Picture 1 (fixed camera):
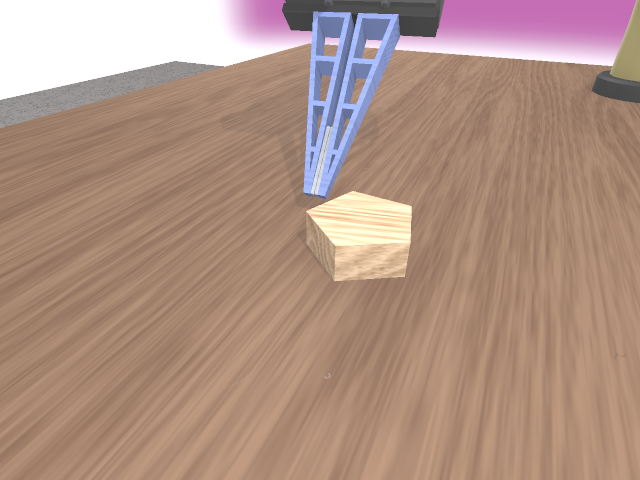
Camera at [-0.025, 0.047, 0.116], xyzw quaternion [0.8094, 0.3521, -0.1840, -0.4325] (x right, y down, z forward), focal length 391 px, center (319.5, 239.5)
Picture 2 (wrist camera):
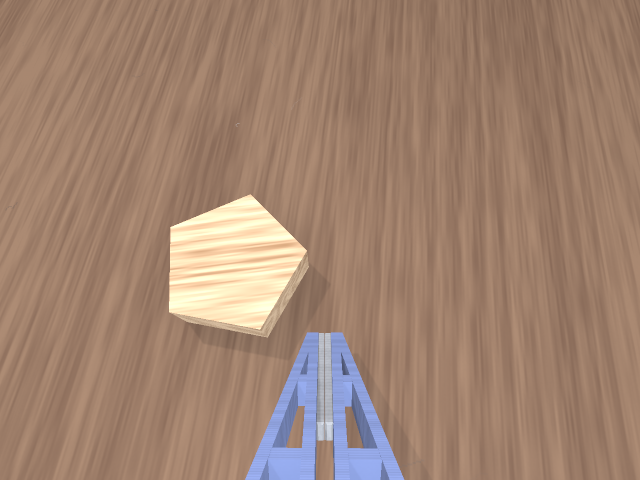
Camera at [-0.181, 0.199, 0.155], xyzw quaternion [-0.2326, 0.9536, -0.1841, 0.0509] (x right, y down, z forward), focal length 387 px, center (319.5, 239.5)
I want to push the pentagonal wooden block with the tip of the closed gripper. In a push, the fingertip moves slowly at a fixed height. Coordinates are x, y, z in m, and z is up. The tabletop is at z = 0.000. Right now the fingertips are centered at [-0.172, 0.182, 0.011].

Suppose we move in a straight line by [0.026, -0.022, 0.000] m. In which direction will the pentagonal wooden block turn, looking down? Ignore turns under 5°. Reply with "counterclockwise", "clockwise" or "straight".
counterclockwise

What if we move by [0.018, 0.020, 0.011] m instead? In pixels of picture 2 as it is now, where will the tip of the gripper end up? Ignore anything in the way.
[248, 364]

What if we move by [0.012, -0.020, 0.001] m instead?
[320, 276]

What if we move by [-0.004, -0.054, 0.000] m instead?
[393, 223]

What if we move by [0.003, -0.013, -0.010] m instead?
[333, 310]
